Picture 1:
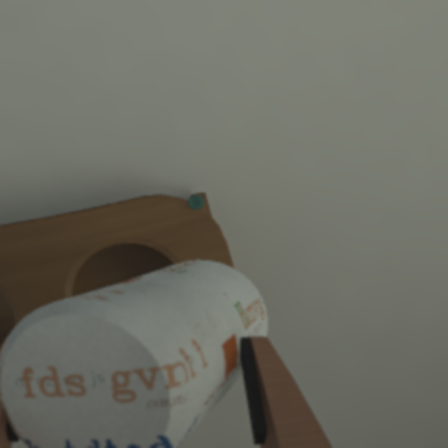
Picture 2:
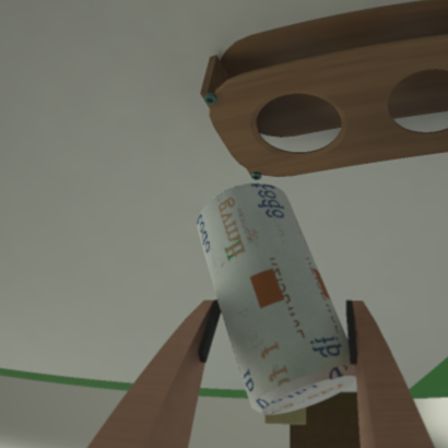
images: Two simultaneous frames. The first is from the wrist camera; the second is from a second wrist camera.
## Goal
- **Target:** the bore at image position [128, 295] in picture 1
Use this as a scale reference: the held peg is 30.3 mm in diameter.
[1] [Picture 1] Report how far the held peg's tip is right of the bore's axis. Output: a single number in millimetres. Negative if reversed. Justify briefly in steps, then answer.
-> Leading end at [202, 321], bore at [128, 295]
Gap along the axis ≈ 37.6 mm
Pushed straight in, it lands at [191, 296]
Its miss has a component of 63.2 px right
Scale that way ≈ 3.62 px/mm
Offset = 63.2 / 3.62 = 17.5 mm
Final answer: 17.5

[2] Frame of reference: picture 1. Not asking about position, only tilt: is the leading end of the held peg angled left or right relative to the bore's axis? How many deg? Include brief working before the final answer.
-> Leading end at [202, 321]
50 mm back along its center line: [115, 376]
If it were straight, that would be at [228, 378]
The difference has a component of 112.7 px left
At about 6.51 px/mm, that's 112.7 / 6.51 = 17.3 mm
Its tail end leans asin(17.3 / 50) = 20° that way, so its leading end points right
Final answer: 20° right

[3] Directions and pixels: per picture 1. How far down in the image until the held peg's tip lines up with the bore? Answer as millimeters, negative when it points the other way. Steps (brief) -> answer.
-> Leading end at [202, 321], bore at [128, 295]
Gap along the axis ≈ 37.6 mm
Pushed straight in, it lands at [191, 296]
Its miss has a component of 2.0 px down in the image
Scale that way ≈ 3.3 px/mm
Offset = 2.0 / 3.3 = 0.6 mm
Final answer: -0.6
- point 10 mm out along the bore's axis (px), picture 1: [127, 300]
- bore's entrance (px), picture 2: [298, 126]
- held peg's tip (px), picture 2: [241, 211]
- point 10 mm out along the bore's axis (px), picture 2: [298, 146]
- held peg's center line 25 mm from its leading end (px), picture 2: [264, 276]
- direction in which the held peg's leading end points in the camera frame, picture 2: [-0.35, -0.83, 0.44]
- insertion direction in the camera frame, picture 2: [-0.01, -0.89, 0.46]
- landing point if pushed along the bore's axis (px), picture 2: [251, 127]
